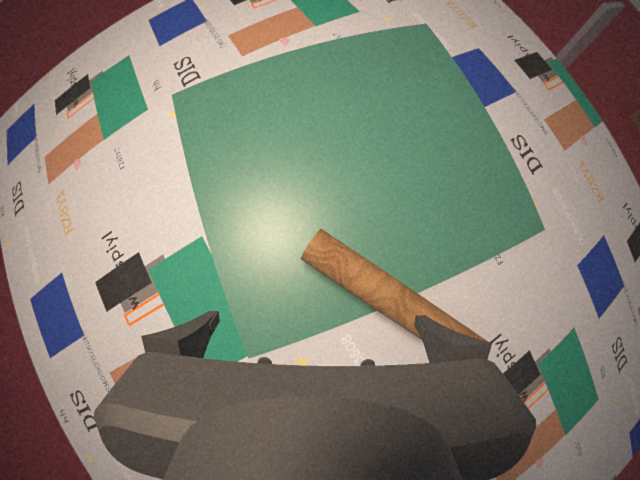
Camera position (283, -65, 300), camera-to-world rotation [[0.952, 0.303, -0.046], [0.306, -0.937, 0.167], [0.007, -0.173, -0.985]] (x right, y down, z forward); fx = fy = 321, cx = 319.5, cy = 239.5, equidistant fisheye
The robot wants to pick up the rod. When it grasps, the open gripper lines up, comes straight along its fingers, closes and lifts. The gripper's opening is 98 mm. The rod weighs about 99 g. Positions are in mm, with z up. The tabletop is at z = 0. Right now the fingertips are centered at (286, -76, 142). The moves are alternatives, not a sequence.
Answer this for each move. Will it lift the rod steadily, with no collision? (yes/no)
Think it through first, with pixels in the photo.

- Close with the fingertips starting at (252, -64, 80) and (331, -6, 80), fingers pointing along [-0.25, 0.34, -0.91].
Open fingertips: (275, 280) and (407, 236)
Their height above the table: 80 mm
Way in: clear.
Between the pads: nothing. They close 50 mm short of it.
Answer: no

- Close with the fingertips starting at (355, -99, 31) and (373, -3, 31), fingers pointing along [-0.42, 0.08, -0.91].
Open fingertips: (386, 358) and (436, 257)
Their height above the table: 31 mm
Way in: clear.
The fingers overlap it by 4 mm from their tips.
They meet a corner or a slope.
That's too steep for friction to hold.
Answer: no

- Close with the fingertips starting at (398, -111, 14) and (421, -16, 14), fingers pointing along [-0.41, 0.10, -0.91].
Open fingertips: (421, 377) and (470, 287)
Their height above the table: 14 mm
Way in: clear.
The fingers overlap it by 23 mm from their tips.
Width at the pads: 32 mm
Once gripped, the pads press on it head-on.
Weight: about 99 g
Center of mass: (400, 303)
The pads can hold that.
Answer: yes

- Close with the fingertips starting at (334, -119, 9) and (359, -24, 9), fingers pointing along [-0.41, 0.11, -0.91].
Open fingertips: (352, 368) and (408, 278)
Their height above the table: 9 mm
Way in: clear.
The fingers overlap it by 28 mm from their tips.
Width at the pads: 32 mm
Once gripped, the pads press on it head-on.
Weight: about 99 g
Center of mass: (400, 303)
The pads can hold that.
Answer: yes

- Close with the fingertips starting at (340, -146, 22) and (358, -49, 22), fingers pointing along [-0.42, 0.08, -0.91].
Open fingertips: (351, 400) and (404, 304)
Their height above the table: 22 mm
Way in: a finger hits the rod at (414, 307).
Answer: no

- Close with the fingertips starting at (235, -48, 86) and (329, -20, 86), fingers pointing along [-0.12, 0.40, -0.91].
Open fingertips: (258, 250) and (401, 252)
Their height above the table: 86 mm
Way in: clear.
Between the pads: nothing. They close 60 mm short of it.
Answer: no

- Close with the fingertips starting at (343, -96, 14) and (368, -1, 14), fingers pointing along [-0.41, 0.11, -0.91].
Open fingertips: (371, 348) and (426, 257)
Their height above the table: 14 mm
Way in: clear.
The fingers overlap it by 22 mm from their tips.
Width at the pads: 32 mm
Once gripped, the pads press on it head-on.
Weight: about 99 g
Center of mass: (400, 303)
The pads can hold that.
Answer: yes

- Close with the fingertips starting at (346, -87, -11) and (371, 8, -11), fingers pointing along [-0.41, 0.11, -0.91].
Open fingertips: (373, 336) and (422, 252)
Their height above the table: -11 mm
Way in: a finger hits the table at (432, 254).
Answer: no
